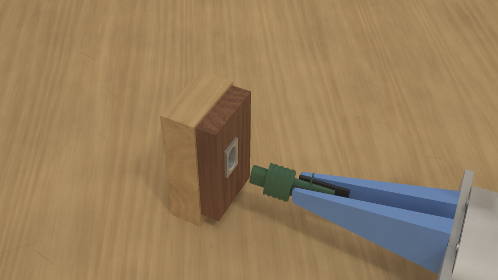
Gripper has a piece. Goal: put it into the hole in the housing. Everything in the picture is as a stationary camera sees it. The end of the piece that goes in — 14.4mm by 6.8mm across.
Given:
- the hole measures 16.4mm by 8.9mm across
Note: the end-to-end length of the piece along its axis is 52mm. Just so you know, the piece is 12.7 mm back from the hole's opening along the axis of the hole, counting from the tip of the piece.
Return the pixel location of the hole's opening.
(232, 158)
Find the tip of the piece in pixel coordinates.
(251, 173)
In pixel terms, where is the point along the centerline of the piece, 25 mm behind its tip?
(290, 186)
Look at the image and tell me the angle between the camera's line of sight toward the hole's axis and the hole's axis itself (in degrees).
70.1°
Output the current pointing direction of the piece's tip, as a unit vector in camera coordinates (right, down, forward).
[-0.95, -0.30, 0.13]
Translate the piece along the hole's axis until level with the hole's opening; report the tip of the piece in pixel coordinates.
(233, 167)
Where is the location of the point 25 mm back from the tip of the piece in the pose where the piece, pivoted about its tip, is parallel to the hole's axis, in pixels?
(288, 187)
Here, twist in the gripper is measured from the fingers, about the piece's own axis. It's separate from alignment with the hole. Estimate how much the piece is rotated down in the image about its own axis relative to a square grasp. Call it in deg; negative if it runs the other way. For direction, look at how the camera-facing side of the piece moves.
1.6
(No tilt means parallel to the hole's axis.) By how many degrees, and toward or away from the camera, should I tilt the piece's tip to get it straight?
11.4 degrees, away from the camera.
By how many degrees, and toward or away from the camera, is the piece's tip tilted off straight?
11.4 degrees, toward the camera.
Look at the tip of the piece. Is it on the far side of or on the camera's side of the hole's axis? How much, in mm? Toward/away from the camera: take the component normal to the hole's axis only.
Far side, 7 mm
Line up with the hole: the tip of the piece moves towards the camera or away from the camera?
Towards
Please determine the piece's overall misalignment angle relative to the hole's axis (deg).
11.7°
